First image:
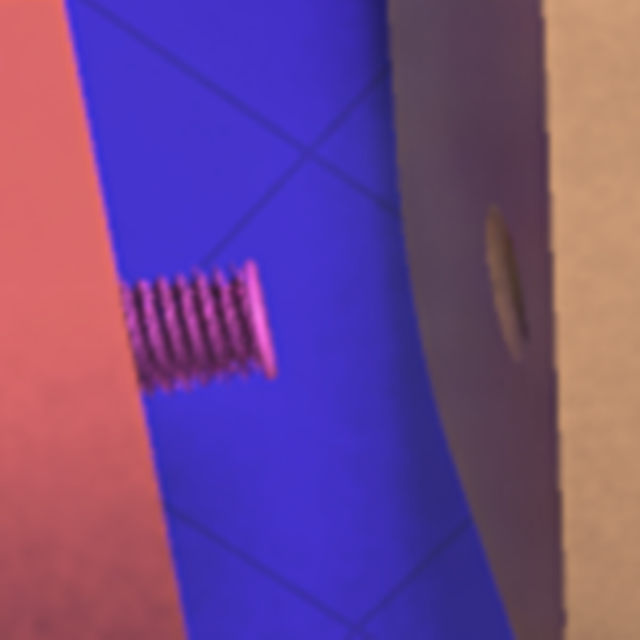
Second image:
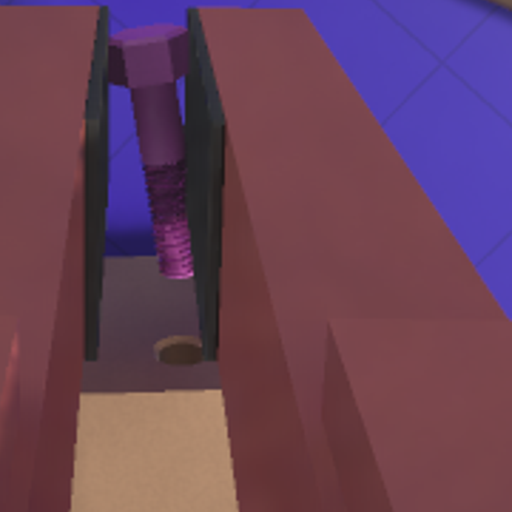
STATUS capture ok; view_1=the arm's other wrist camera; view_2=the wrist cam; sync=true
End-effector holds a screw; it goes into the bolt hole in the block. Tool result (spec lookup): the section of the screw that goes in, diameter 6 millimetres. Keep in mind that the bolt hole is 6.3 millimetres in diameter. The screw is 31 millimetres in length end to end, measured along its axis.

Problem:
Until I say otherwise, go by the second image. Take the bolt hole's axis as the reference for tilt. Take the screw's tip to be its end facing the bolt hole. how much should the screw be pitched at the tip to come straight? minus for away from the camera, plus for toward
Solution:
-3°

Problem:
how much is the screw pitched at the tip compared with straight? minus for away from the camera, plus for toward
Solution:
+3°

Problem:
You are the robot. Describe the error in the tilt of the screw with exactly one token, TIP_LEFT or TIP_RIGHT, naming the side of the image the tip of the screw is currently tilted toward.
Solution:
TIP_RIGHT

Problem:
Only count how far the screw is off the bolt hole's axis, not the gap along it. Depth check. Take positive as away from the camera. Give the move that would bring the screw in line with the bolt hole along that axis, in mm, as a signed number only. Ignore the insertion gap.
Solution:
+1.7
